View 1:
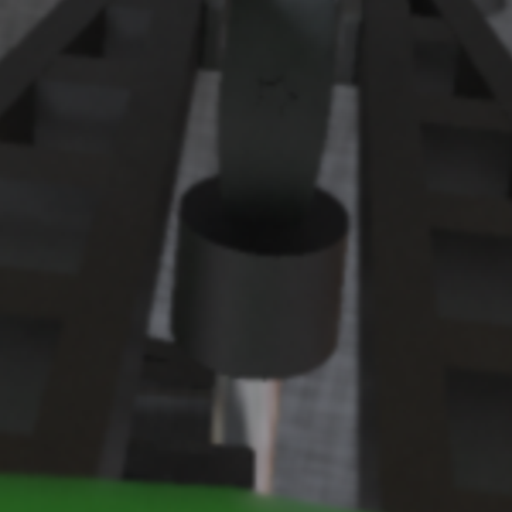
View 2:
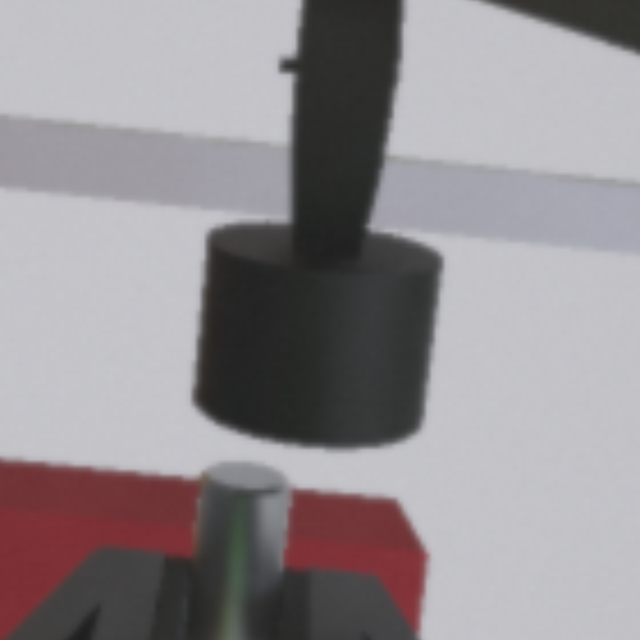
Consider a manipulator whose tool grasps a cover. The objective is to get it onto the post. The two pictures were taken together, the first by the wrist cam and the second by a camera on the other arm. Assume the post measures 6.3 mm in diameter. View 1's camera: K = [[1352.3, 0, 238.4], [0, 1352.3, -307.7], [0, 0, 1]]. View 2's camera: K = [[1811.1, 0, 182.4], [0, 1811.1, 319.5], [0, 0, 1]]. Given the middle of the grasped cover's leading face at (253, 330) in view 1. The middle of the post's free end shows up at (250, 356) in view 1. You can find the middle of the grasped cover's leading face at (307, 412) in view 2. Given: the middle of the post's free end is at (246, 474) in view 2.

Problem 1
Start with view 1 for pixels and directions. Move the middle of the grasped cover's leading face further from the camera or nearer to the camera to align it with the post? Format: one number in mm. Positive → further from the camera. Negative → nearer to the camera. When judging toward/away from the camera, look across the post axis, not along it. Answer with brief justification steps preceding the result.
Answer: View 1: leading end at (253, 330), post at (250, 356)
View 2: leading end at (307, 412), post at (246, 474)
Let g be the gap along the axis, d the offset away from view 1's camera, and s the offset to the right in view 1
s ≈ 0.1 mm
In view 1 it looks 2.1 mm out along the axis: 0.85 g + 0.53 d = 2.1
In view 2 it looks 3.7 mm across the axis (right is positive): -1.0 d = 3.7
Solving: g = 4.8 mm, d = -3.7 mm
So: 3.7
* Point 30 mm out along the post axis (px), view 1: (278, 51)
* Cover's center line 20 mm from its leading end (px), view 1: (272, 122)
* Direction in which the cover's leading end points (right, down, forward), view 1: [-0.09, 0.99, 0.11]
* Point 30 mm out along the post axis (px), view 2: (290, 32)
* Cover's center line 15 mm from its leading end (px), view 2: (330, 194)
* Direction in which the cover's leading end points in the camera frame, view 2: [-0.09, 0.96, 0.25]
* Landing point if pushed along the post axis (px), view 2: (299, 479)
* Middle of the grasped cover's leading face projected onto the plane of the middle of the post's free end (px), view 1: (248, 379)

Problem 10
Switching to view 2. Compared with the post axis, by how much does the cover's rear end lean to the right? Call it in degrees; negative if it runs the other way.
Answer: 0
